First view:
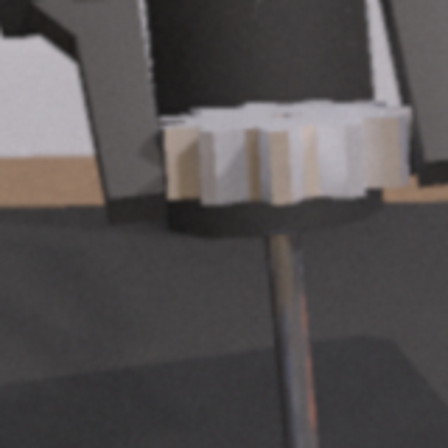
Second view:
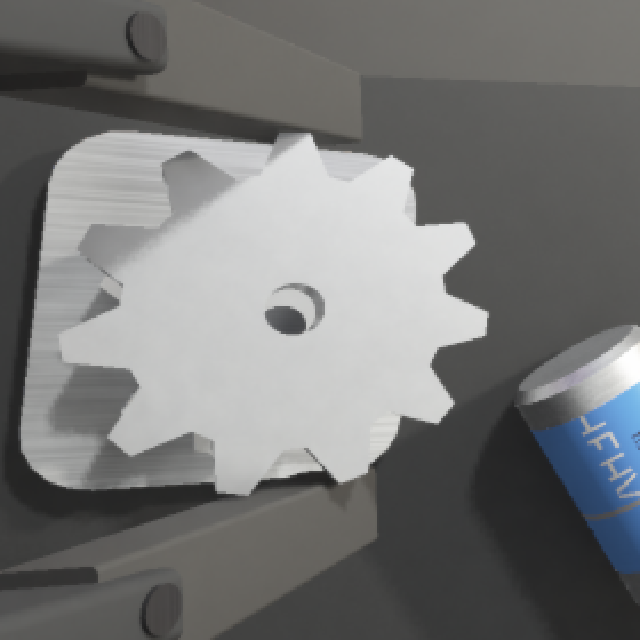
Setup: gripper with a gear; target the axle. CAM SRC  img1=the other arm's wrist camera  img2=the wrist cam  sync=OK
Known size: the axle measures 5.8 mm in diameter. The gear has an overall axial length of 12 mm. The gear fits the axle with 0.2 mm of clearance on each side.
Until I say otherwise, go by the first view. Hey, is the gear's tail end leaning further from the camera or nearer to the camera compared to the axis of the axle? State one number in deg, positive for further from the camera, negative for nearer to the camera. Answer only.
2

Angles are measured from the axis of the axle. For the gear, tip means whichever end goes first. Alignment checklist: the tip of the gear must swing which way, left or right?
right

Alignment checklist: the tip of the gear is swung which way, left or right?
left

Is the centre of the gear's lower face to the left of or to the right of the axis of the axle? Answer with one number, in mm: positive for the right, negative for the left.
1.9

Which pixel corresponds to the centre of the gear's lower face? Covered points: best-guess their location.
[287, 183]

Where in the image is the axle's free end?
[281, 231]

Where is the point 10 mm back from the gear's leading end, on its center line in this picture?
[284, 125]

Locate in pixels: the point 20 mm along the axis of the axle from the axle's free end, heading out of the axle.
[270, 116]

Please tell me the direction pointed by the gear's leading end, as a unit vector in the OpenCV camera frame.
[0.04, 0.99, 0.10]

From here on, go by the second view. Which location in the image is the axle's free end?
[281, 327]

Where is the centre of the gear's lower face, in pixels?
[287, 313]

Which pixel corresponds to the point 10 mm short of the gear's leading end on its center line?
[293, 309]

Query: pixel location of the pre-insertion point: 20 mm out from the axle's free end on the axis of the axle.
[298, 328]

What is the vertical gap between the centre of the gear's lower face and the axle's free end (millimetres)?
8.2 mm

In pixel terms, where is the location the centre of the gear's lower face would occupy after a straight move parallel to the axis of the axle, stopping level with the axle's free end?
[280, 313]

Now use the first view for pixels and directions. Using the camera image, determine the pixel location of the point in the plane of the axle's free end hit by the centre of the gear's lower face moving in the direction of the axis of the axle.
[292, 230]
